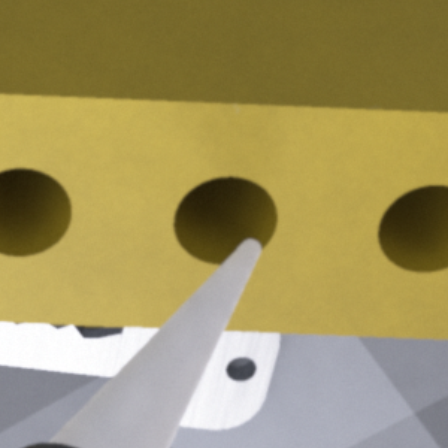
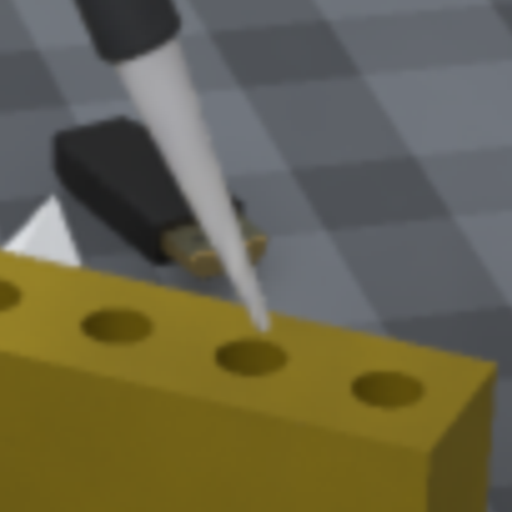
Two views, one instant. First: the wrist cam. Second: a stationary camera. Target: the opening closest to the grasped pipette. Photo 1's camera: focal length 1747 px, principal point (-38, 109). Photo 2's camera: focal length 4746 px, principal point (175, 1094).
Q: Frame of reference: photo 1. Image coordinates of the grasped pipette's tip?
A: (252, 247)
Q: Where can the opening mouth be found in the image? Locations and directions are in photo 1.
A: (225, 221)
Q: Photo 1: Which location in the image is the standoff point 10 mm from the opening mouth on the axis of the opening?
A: (240, 281)
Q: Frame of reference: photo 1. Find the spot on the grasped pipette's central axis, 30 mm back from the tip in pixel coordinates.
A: (129, 424)
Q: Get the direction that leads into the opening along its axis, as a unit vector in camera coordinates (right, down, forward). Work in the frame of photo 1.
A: [0.00, -0.48, 0.88]
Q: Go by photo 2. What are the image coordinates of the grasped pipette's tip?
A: (265, 328)
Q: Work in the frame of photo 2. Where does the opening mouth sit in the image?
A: (251, 357)
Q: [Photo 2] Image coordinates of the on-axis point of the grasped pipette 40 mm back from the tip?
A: (145, 51)
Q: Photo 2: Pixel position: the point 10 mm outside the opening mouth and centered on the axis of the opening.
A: (253, 290)
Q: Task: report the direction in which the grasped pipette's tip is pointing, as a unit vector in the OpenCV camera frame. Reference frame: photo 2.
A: [0.39, 0.82, 0.41]
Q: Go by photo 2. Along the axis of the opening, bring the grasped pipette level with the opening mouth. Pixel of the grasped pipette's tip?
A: (264, 359)
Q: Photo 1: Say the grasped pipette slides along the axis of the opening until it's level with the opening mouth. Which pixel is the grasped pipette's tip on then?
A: (244, 220)
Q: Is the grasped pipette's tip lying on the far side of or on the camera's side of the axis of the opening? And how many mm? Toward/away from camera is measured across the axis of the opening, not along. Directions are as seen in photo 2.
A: Camera's side, 1 mm
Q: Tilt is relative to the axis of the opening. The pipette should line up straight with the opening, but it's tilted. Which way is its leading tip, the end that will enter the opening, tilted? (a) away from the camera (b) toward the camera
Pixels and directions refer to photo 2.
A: b
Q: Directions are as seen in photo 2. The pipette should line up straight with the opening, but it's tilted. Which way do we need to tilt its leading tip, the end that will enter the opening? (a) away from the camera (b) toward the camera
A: a
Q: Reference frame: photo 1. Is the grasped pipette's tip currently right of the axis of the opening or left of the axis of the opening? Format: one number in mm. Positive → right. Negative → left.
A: 2
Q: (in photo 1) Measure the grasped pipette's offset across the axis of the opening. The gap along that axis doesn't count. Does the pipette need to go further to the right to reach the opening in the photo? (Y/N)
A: N
